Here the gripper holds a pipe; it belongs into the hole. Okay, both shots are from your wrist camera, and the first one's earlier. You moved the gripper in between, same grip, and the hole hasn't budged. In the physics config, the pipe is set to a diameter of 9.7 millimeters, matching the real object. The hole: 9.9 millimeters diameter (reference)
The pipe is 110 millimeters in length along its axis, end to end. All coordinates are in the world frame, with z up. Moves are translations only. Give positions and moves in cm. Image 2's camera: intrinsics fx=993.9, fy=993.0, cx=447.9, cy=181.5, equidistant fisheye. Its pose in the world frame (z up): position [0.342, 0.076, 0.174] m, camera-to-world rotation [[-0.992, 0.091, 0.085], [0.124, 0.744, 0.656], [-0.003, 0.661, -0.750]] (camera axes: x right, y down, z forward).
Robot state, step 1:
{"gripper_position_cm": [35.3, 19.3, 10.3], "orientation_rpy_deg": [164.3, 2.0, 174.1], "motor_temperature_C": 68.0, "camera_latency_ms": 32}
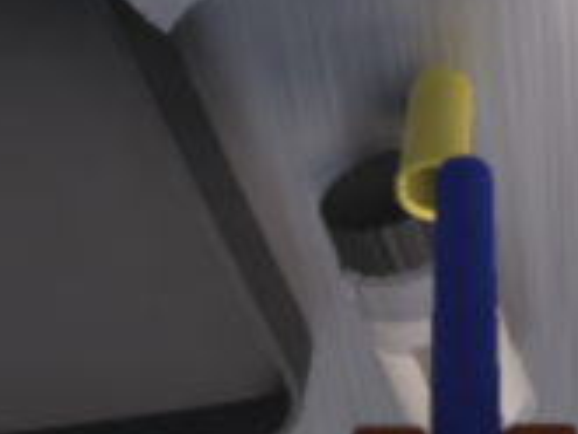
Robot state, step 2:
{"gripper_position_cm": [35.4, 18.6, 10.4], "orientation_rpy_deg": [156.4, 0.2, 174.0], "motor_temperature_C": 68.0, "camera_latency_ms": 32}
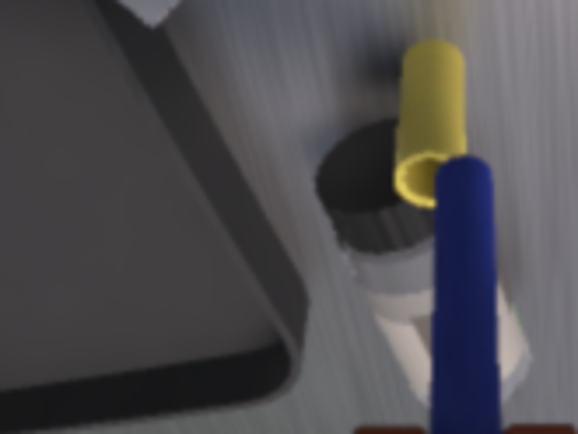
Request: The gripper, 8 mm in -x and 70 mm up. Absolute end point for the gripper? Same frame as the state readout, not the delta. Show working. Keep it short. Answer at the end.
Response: Now at [35.4, 18.6, 10.4]
Move by [-0.8, 0.0, 7.0]
x: 35.4 - 0.8 = 34.6
y: 18.6 + 0.0 = 18.6
z: 10.4 + 7.0 = 17.4
So: [34.6, 18.6, 17.4]
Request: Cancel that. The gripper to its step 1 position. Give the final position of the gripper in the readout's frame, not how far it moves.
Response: [35.3, 19.3, 10.3]
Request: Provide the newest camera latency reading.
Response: 32 ms
